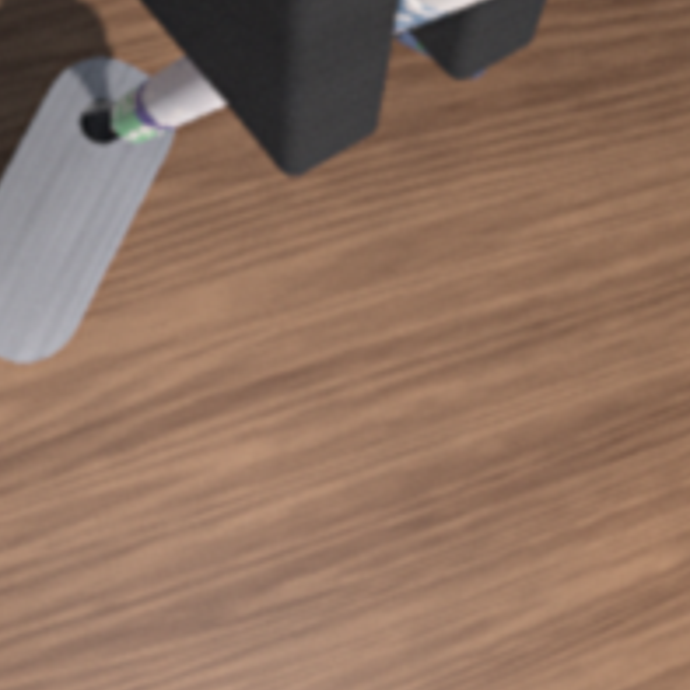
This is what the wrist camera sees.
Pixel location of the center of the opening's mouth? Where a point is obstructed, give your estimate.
[102, 121]
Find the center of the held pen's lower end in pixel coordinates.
[114, 129]
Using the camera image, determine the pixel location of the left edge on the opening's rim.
[79, 121]
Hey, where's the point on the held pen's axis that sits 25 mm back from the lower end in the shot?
[144, 112]
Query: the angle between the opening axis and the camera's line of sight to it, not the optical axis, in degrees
13
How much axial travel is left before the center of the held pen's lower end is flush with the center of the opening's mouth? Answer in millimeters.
Can't tell exactly when looking along the axis: probably 0 to 17 mm. A side view would settle it.
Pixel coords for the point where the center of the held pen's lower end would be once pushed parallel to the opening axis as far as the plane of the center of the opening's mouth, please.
[112, 131]
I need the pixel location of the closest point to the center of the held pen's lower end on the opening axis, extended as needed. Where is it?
[104, 119]
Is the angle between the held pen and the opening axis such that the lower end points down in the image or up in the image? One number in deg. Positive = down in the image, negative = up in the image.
-4
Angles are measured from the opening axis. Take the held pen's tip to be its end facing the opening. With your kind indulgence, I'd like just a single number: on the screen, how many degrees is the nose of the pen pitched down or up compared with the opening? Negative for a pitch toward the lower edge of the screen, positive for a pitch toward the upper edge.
+4°
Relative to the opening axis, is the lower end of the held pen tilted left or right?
Left
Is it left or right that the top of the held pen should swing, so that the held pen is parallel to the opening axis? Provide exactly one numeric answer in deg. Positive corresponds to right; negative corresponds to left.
-3
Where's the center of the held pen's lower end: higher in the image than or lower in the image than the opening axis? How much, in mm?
1.8 mm lower
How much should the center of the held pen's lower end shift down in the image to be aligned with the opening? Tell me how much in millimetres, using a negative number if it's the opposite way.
-1.8
